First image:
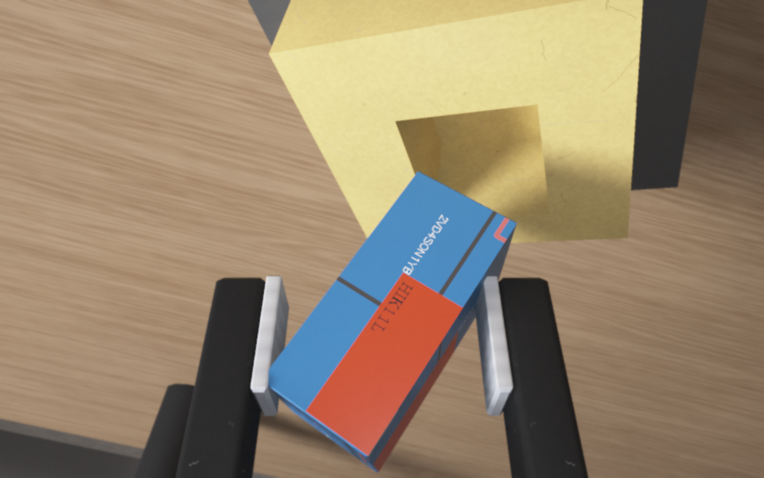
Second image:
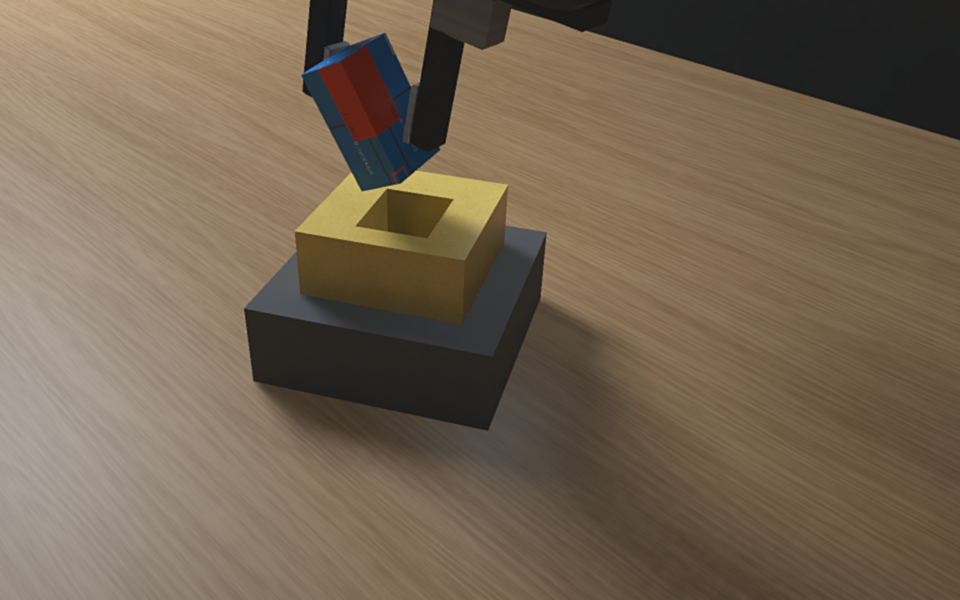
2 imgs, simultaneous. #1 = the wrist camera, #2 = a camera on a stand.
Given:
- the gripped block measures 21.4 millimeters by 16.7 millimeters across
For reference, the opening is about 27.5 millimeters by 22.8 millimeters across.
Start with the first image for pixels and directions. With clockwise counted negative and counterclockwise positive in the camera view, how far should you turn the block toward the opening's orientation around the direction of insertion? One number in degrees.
+17°

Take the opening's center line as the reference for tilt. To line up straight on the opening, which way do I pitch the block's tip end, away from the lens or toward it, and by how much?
Away from the lens, 7°

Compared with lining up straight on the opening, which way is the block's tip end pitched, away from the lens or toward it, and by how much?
Toward the lens, 7°

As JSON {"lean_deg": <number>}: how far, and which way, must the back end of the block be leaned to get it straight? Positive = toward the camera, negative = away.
{"lean_deg": 7}

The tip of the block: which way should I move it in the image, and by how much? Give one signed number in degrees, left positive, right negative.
26°

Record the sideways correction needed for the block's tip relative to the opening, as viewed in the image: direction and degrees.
Left, 26°

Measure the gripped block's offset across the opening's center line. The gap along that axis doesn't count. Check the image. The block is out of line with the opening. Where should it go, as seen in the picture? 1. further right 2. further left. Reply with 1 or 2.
1

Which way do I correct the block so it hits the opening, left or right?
right
